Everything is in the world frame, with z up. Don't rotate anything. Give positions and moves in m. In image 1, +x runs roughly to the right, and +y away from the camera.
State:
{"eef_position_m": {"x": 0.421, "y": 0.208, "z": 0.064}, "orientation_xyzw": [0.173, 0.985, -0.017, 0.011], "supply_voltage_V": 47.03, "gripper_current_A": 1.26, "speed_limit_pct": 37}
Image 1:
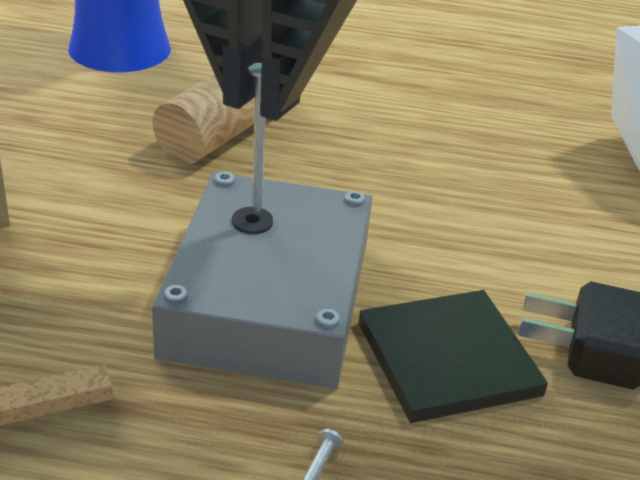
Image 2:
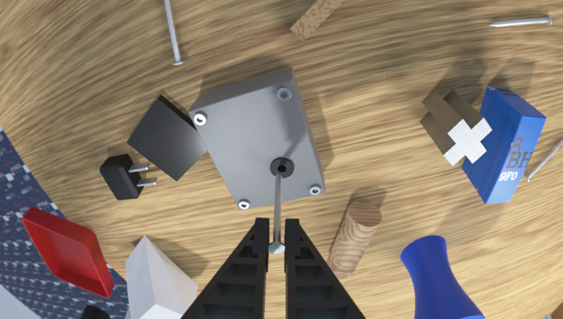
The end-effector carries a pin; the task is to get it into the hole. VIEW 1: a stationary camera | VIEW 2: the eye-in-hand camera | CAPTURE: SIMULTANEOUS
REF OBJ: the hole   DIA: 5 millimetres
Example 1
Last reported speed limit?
37%

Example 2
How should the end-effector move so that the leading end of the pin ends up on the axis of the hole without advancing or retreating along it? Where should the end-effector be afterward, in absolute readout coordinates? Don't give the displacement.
{"x": 0.419, "y": 0.209, "z": 0.064}
